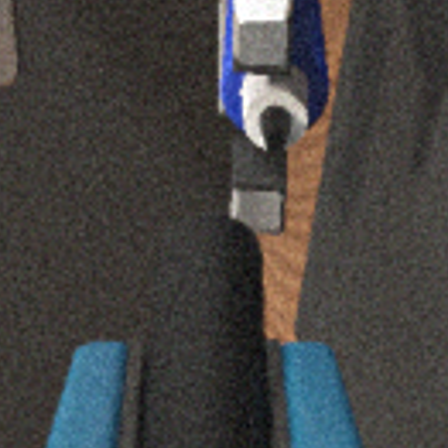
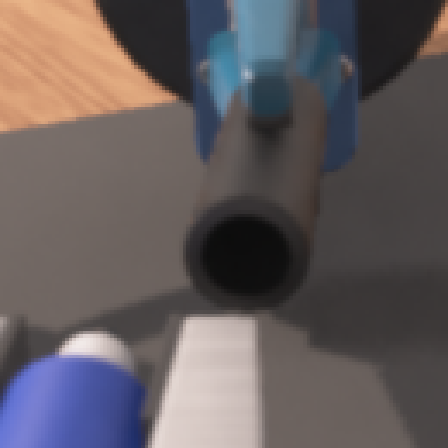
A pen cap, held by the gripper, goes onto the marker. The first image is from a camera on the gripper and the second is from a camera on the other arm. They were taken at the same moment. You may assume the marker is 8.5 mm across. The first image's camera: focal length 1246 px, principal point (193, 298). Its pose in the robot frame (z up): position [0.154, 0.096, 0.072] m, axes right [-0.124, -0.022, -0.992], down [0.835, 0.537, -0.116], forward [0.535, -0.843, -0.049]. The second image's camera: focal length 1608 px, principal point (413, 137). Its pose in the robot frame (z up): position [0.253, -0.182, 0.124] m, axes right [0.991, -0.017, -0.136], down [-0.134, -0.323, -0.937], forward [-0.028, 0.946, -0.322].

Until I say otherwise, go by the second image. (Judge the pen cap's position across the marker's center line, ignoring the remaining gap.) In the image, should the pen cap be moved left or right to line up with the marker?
Left
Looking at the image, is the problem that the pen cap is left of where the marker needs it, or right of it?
It's right of it.
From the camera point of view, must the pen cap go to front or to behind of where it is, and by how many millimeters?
To behind, 11.0 mm
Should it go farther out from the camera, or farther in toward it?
Farther out from the camera, 11.0 mm.
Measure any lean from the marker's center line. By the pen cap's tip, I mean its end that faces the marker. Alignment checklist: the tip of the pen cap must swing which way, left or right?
right
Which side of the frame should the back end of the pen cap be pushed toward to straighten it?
Left
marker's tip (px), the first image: (275, 142)
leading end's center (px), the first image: (210, 257)
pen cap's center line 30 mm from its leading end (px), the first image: (205, 411)
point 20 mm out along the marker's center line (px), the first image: (277, 223)
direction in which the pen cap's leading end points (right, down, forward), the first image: [0.03, -0.55, 0.84]
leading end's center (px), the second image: (246, 256)
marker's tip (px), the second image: (105, 339)
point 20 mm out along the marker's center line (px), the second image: (131, 255)
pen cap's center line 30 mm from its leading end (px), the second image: (269, 154)
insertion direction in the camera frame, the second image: [0.03, 0.35, -0.94]
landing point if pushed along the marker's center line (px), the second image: (244, 267)
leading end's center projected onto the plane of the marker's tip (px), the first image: (211, 246)
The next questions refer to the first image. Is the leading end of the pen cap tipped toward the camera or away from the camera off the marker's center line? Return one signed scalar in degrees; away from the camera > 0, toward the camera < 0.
-1
